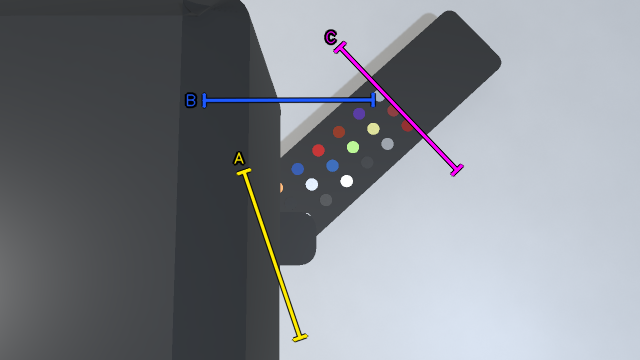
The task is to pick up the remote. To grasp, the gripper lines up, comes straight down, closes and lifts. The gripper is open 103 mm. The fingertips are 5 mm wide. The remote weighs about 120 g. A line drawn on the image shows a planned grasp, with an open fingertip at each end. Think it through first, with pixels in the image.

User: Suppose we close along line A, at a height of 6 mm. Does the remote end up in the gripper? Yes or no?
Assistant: Open fingertips: (243, 171) and (300, 337)
Way in: clear.
The fingers overlap it by 13 mm from their tips.
They meet a corner or a slope.
That's too steep for friction to hold.
Answer: No
